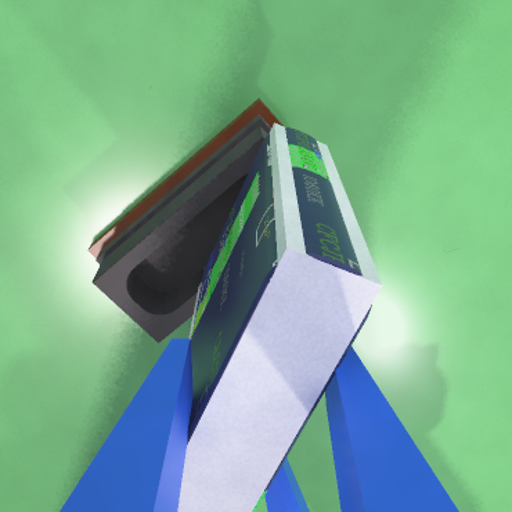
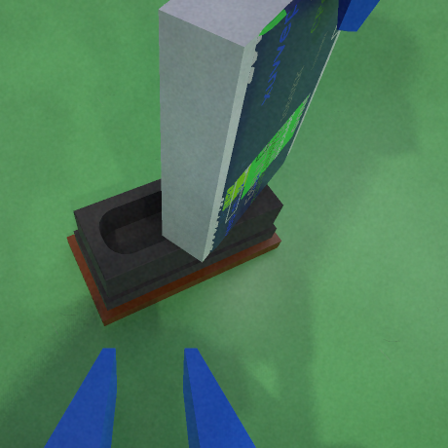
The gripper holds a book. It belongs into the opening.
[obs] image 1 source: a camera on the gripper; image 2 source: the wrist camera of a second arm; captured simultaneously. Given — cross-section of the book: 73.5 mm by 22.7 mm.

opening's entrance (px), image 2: [179, 207]
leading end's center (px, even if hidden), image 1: [260, 218]
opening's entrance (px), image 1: [207, 245]
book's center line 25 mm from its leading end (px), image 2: [239, 154]
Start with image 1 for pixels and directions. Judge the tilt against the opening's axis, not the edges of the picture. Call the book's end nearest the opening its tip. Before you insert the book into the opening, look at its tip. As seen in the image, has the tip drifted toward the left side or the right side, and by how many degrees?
The right side, 3 degrees
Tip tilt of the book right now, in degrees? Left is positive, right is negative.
-3°
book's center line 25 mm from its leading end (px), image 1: [260, 248]
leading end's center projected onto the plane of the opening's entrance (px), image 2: [228, 196]
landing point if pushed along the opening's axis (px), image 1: [259, 214]
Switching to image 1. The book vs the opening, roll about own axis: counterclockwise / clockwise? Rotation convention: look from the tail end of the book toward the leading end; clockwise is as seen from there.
counterclockwise
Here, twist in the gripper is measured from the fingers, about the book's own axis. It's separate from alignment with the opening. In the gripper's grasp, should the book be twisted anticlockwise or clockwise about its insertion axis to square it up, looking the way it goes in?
Anticlockwise
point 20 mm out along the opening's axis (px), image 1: [206, 268]
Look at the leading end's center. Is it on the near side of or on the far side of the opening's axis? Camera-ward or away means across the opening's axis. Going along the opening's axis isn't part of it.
near side
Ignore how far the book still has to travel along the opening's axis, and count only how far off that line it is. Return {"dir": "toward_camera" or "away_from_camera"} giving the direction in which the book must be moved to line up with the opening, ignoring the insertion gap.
{"dir": "away_from_camera"}
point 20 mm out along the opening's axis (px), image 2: [184, 180]
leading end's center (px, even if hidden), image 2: [230, 191]
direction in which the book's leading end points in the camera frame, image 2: [0.04, 0.48, 0.88]
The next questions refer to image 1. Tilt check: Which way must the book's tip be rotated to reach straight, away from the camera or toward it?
The tip must be rotated 2° away from the camera.
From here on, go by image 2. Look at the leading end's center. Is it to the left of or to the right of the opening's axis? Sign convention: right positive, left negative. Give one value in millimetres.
19.9
